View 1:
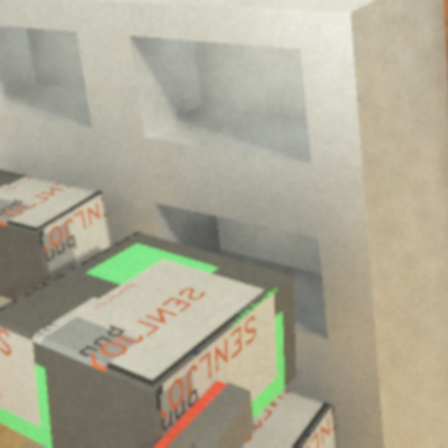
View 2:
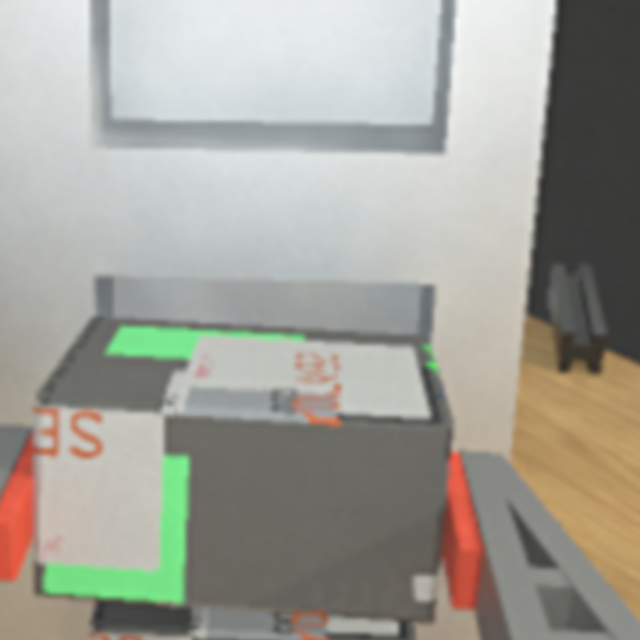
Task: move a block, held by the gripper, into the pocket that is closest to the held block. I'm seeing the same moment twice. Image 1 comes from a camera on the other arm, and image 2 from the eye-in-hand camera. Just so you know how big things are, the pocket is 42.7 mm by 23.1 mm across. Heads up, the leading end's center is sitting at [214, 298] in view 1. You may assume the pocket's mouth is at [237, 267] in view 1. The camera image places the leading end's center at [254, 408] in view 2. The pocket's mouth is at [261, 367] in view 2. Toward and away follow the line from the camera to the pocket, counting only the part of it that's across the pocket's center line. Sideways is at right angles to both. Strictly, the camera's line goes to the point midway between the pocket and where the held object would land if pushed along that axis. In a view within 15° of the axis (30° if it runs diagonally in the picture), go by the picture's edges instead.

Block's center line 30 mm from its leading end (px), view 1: [107, 378]
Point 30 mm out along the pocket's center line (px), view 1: [141, 353]
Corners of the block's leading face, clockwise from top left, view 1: [141, 233], [292, 277], [295, 369], [146, 315]
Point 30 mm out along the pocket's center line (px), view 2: [253, 457]
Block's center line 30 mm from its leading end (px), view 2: [241, 485]
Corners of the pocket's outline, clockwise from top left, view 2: [93, 275], [436, 283], [423, 456], [97, 445]
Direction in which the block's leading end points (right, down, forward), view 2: [0.09, -0.30, 0.95]
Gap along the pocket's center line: 7.8 mm
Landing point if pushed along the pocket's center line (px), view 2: [256, 386]
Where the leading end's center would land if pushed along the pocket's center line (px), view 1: [236, 278]

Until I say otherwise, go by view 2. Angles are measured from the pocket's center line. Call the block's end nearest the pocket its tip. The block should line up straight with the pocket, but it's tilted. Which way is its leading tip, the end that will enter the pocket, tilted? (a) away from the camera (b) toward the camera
a

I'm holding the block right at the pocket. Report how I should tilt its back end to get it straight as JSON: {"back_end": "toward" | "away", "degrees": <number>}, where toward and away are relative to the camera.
{"back_end": "away", "degrees": 5}

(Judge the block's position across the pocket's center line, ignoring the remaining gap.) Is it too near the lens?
No

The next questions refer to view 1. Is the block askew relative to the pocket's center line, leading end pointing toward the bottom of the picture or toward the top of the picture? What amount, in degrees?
Down, 4 degrees

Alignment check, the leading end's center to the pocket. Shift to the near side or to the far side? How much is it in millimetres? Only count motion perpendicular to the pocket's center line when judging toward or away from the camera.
Near side, 2.3 mm

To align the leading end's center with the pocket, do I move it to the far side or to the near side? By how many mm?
Near side, 2.3 mm
